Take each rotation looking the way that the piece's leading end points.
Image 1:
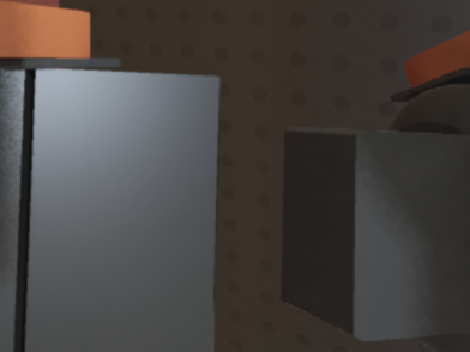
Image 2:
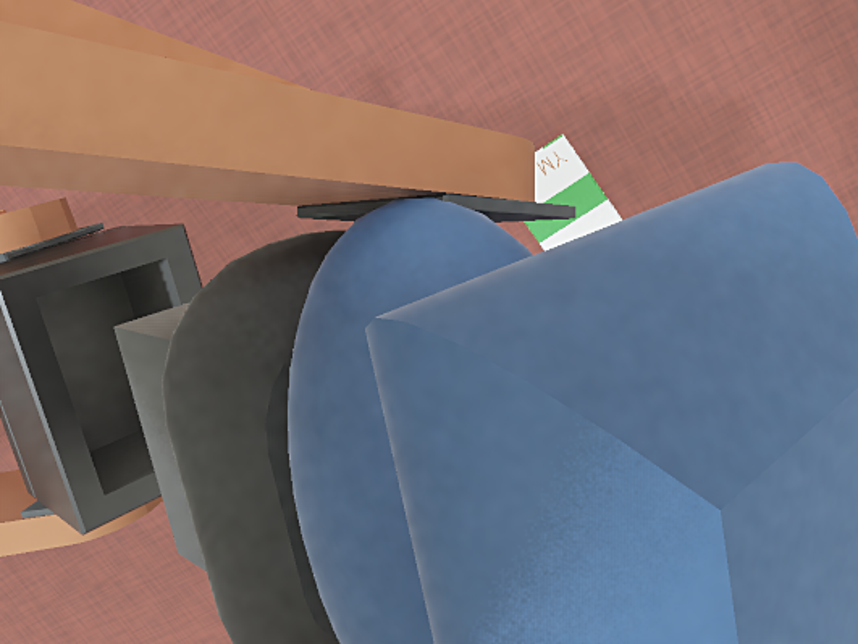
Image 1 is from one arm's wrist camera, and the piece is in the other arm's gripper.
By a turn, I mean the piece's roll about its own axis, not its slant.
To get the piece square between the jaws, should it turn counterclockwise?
No
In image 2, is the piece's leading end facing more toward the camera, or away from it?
Away
